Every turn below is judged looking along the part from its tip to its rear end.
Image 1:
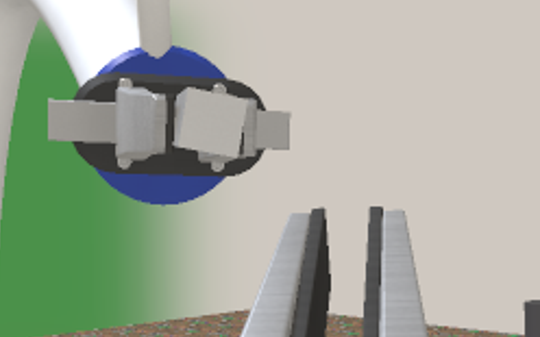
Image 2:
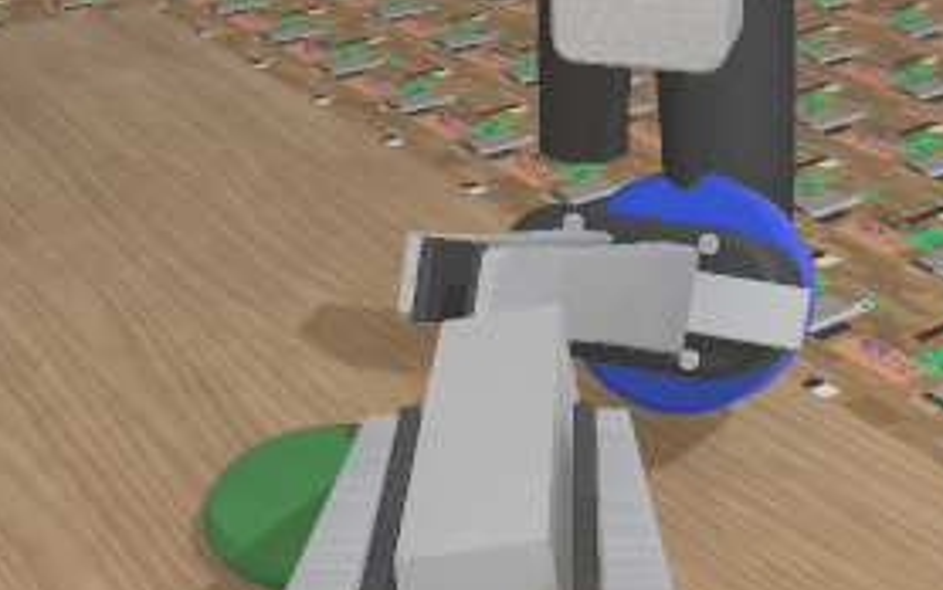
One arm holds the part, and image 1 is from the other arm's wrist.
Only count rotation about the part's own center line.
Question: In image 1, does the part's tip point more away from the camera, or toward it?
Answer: toward

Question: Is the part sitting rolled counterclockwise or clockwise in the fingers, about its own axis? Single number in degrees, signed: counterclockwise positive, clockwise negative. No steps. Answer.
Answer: -8.6
